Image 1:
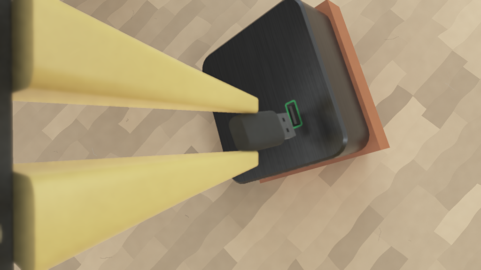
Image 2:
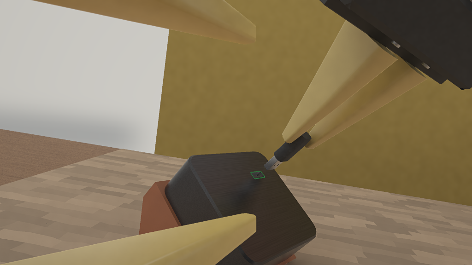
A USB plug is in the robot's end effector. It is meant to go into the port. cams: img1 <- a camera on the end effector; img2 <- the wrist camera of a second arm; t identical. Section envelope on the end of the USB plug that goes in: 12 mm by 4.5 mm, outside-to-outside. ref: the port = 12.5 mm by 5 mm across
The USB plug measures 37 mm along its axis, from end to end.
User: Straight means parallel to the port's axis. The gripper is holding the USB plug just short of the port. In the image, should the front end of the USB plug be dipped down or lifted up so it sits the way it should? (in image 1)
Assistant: down

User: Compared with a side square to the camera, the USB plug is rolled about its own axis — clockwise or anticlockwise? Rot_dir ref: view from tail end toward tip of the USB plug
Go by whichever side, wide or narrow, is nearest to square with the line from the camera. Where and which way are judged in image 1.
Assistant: anticlockwise

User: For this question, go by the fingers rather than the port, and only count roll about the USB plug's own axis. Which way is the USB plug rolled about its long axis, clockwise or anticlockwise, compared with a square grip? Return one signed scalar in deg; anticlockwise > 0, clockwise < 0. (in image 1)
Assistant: 21

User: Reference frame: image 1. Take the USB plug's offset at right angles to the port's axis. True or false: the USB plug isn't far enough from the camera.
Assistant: True

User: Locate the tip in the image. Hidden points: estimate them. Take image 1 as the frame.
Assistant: (288, 125)

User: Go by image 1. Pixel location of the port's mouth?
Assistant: (293, 114)

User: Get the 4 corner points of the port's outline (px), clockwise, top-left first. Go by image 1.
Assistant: (286, 104), (294, 101), (301, 124), (293, 127)

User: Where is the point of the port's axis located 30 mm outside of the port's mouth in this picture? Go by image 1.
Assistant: (257, 114)

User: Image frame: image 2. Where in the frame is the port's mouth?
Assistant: (257, 174)

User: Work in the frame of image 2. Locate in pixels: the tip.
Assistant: (269, 167)

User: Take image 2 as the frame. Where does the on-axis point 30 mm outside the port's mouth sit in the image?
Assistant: (284, 148)

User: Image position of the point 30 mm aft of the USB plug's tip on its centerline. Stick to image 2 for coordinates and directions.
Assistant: (298, 141)

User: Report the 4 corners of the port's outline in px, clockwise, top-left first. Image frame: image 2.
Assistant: (250, 172), (260, 171), (264, 176), (254, 178)

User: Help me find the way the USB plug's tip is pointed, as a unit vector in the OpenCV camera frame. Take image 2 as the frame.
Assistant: [-0.63, 0.65, 0.42]

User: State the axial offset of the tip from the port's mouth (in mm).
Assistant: 8.1 mm

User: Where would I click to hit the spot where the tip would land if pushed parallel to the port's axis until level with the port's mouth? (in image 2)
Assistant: (262, 174)

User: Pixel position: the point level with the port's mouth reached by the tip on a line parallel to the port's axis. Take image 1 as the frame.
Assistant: (296, 125)
